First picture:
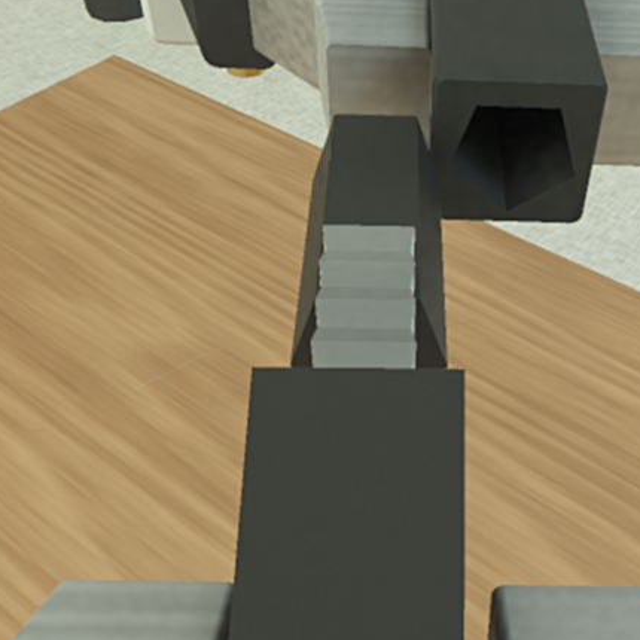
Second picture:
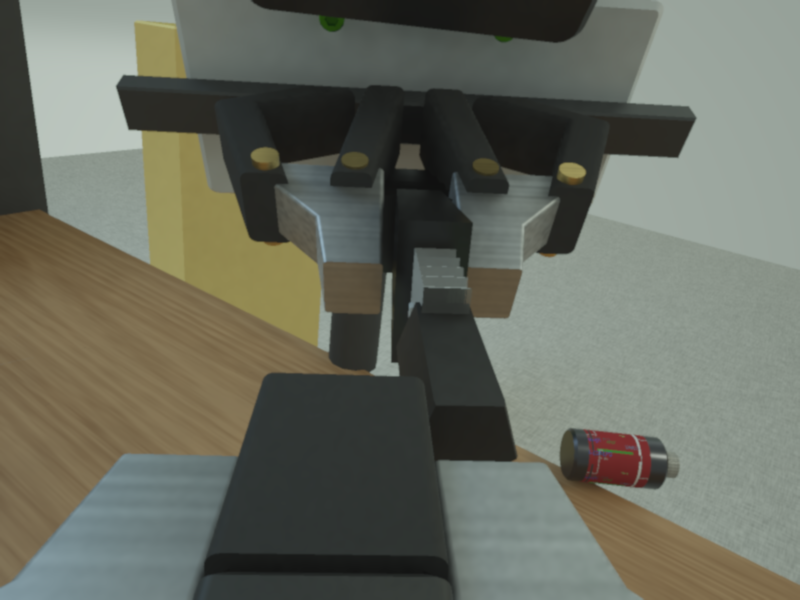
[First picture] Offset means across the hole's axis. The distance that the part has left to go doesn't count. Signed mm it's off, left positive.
11.1 mm
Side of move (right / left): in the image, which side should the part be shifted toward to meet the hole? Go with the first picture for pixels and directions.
Right
